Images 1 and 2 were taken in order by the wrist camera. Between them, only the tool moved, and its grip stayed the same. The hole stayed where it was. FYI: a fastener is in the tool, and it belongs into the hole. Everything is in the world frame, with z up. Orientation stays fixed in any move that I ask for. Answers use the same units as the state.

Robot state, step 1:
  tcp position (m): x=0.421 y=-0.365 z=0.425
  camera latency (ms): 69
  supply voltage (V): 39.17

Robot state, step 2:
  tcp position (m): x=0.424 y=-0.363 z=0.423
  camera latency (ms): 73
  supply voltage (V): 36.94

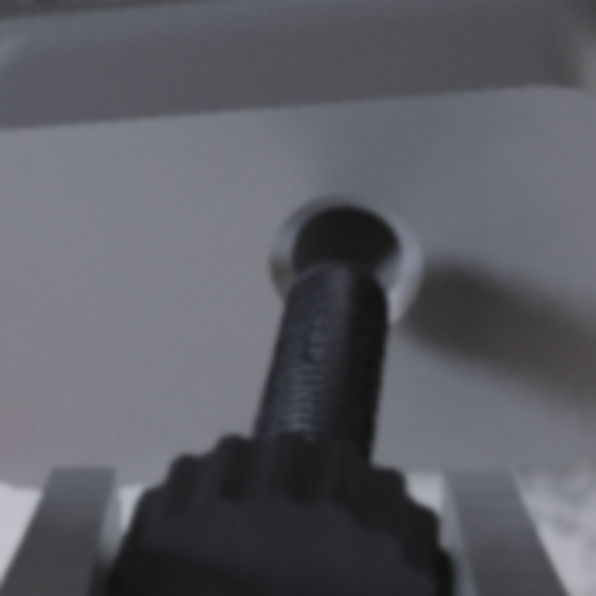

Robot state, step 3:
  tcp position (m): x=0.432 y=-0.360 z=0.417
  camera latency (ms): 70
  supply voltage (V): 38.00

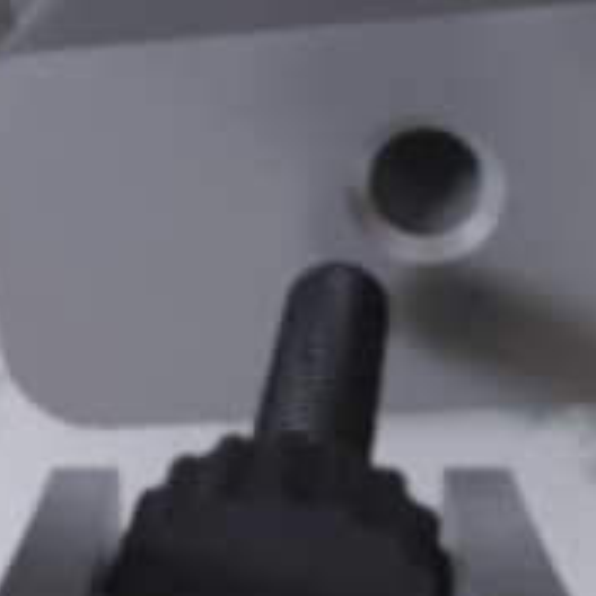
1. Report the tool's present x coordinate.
0.432

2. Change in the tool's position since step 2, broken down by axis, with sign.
x=0.008 y=0.003 z=-0.006
